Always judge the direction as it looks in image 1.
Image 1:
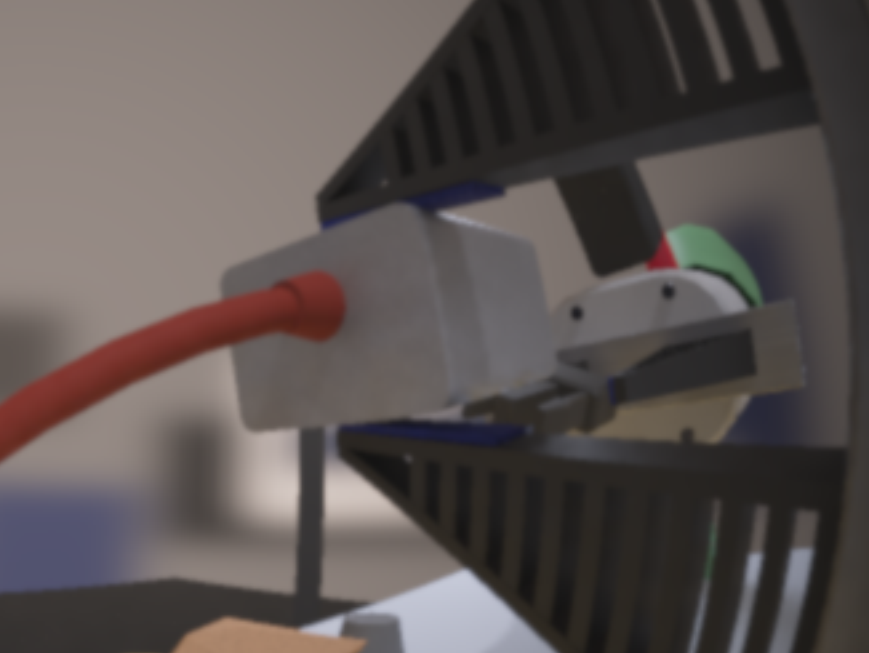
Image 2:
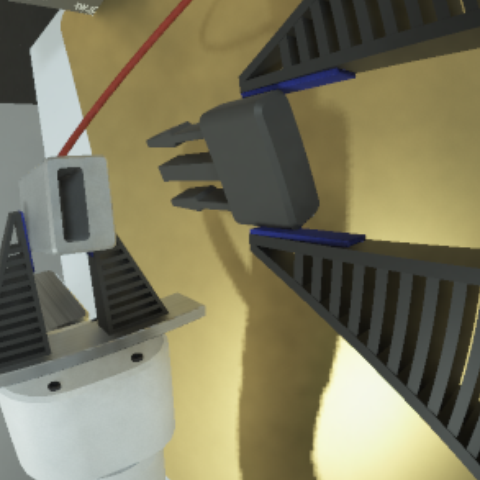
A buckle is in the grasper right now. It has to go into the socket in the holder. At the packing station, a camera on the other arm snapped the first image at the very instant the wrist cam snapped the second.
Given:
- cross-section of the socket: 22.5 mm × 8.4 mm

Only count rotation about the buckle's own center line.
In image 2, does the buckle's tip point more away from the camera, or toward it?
away

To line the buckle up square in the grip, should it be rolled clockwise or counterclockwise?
counterclockwise
